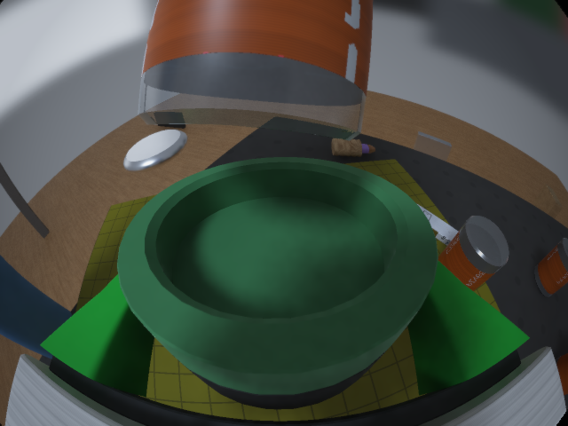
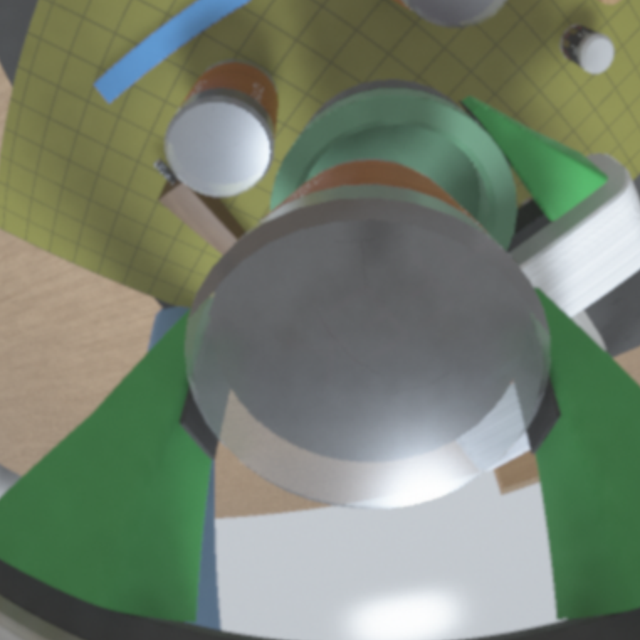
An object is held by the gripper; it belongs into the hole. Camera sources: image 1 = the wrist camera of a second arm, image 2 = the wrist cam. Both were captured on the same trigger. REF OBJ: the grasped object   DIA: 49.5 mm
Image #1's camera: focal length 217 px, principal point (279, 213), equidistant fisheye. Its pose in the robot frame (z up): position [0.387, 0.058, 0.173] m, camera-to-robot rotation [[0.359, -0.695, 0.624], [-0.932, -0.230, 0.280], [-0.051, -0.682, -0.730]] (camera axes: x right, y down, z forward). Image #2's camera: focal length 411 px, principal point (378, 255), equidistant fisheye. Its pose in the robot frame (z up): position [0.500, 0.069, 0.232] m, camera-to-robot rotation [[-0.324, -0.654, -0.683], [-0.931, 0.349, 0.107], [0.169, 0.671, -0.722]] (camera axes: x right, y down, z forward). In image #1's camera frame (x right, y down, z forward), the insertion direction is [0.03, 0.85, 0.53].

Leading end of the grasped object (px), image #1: (249, 126)
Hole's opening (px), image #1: (274, 203)
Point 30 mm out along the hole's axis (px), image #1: (268, 71)
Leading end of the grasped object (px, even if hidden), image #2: (371, 251)
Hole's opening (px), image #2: (395, 222)
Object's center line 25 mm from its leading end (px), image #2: (369, 287)
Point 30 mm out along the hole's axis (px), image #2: (400, 277)
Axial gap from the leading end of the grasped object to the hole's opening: 17.8 mm
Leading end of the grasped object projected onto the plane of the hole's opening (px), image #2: (371, 221)
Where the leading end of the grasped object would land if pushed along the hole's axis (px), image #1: (255, 194)
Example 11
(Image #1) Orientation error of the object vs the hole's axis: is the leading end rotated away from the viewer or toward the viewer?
Toward
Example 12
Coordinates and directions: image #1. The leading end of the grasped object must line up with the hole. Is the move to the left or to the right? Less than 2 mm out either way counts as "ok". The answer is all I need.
Right
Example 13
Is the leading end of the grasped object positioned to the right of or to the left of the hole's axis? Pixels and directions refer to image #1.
Left
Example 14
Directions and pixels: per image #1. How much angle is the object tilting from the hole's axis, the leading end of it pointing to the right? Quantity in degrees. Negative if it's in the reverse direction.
-9.5
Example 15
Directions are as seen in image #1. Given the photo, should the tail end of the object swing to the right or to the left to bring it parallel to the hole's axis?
Left
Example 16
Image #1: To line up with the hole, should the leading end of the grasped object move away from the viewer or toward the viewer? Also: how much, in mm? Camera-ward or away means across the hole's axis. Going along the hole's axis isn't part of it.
Toward, 5.4 mm
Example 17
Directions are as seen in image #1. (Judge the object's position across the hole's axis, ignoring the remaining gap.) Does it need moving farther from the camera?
No.
